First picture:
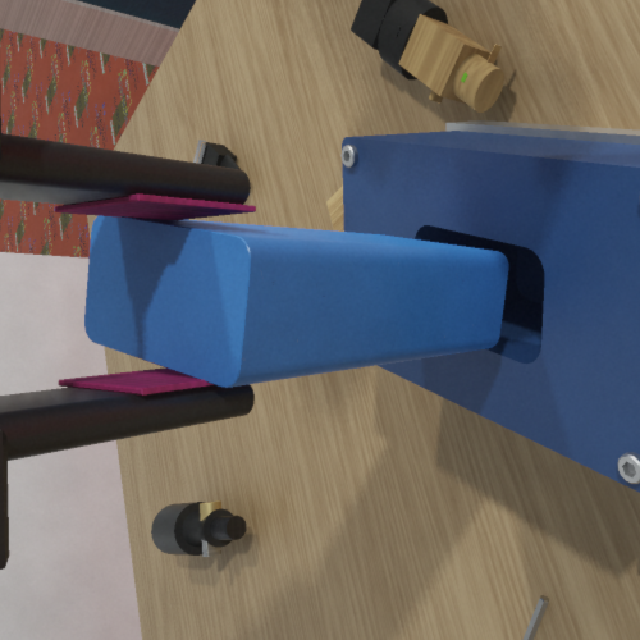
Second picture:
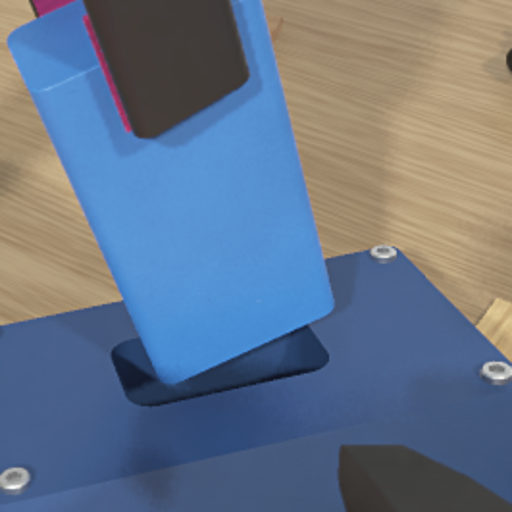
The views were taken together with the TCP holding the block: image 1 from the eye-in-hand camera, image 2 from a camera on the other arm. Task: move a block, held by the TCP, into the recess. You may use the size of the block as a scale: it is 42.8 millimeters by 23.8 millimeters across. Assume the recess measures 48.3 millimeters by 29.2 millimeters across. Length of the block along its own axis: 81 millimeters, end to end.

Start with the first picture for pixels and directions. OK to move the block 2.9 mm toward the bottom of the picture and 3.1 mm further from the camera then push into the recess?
No. That move goes the wrong way. Swing the block's tail end 6 degrees toward the bottom of the picture and 18 degrees further from the camera, pivoting on its leading end. Move the block 2.9 mm toward the bottom of the picture and 3.1 mm nearer to the camera. Then push it straight in.
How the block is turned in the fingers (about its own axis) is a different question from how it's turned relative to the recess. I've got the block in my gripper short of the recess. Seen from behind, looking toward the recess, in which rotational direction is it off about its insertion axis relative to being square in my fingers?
Clockwise
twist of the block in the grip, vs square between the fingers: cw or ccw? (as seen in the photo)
cw
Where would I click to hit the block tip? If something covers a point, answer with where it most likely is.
[431, 288]
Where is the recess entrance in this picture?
[472, 290]
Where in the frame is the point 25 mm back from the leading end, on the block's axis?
[369, 290]
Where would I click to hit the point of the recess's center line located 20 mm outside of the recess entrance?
[412, 304]
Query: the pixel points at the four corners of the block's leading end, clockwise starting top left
[371, 233], [511, 253], [498, 351], [361, 319]
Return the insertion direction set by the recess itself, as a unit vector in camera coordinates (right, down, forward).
[0.78, -0.17, 0.60]
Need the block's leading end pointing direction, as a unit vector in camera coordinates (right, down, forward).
[0.59, -0.01, 0.81]
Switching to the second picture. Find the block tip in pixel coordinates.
[232, 315]
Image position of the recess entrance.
[217, 355]
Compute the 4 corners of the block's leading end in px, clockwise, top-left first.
[132, 321], [296, 246], [340, 309], [164, 389]
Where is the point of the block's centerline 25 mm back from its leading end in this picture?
[206, 239]
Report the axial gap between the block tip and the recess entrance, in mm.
10.9
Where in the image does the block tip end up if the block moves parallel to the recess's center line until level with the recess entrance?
[235, 355]
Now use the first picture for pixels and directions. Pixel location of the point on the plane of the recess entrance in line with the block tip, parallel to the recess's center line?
[462, 281]
